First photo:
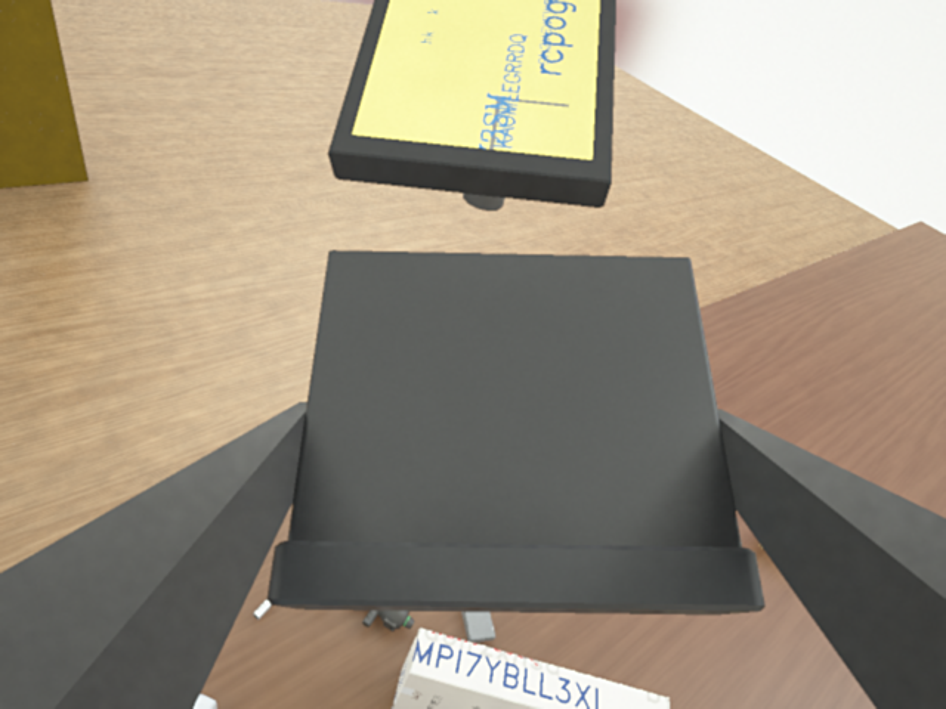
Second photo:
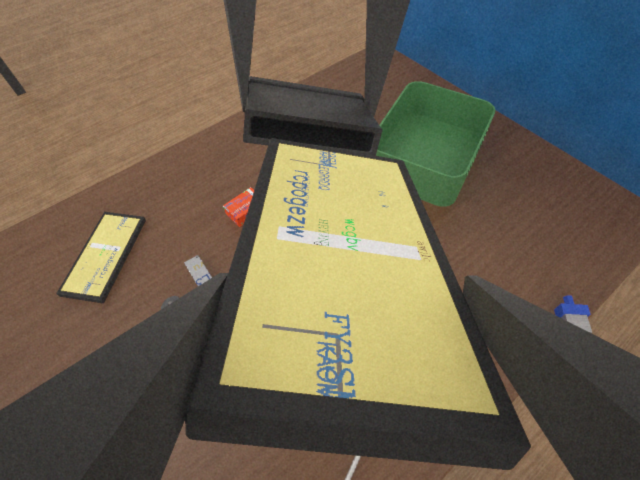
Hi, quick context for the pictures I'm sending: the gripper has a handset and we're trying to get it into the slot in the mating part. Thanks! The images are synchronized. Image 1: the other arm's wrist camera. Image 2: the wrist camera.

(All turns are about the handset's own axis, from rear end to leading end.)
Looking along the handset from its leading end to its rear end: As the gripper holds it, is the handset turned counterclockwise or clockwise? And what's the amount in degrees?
counterclockwise, 9 degrees
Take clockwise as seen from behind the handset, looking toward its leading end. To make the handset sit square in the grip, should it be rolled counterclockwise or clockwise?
counterclockwise
